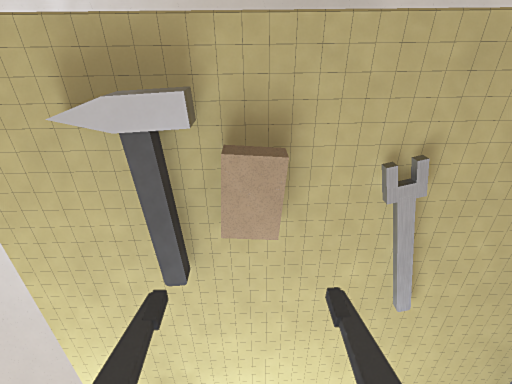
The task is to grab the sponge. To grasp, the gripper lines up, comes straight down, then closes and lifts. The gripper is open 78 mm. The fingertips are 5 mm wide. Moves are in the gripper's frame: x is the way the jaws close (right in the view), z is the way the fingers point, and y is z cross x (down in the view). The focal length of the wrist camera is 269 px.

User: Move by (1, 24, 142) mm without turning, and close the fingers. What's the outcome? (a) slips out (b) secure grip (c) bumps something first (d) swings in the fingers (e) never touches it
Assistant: b
